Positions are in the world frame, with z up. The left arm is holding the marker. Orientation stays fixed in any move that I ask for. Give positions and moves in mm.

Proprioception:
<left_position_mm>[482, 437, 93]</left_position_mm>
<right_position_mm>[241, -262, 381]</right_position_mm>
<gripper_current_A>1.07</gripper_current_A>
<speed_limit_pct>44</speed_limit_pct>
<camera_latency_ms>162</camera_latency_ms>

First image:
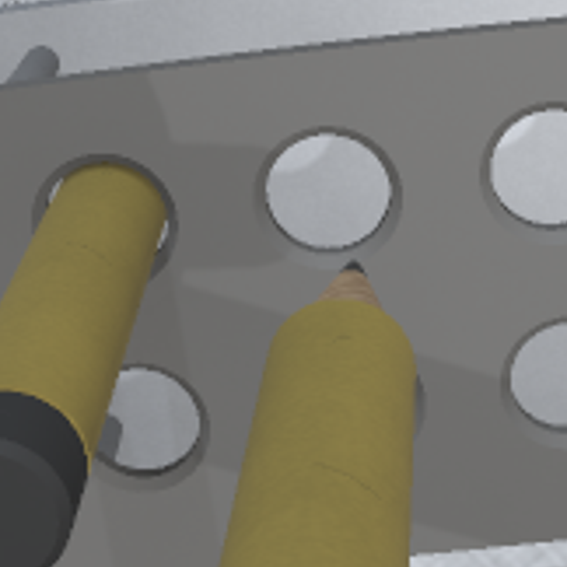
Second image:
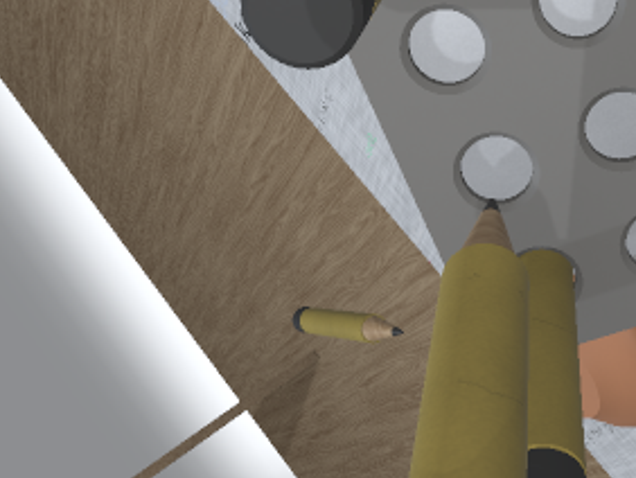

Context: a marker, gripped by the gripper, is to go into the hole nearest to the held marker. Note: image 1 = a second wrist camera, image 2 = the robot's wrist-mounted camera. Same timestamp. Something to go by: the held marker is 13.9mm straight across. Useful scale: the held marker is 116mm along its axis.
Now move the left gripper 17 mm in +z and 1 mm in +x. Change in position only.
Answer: [1, 0, 17]
